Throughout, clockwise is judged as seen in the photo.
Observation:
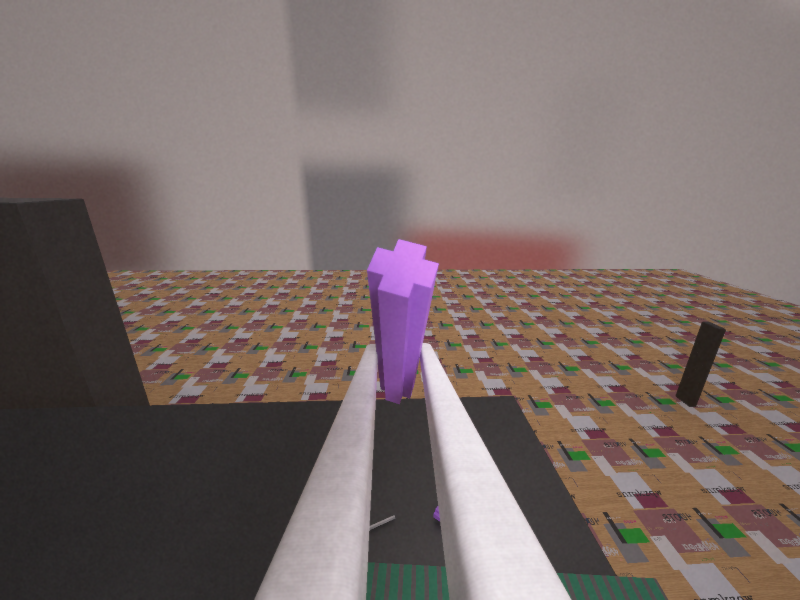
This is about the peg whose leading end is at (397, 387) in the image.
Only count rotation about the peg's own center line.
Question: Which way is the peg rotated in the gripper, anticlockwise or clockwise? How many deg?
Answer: Clockwise, 19 degrees

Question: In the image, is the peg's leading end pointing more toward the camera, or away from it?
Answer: Away
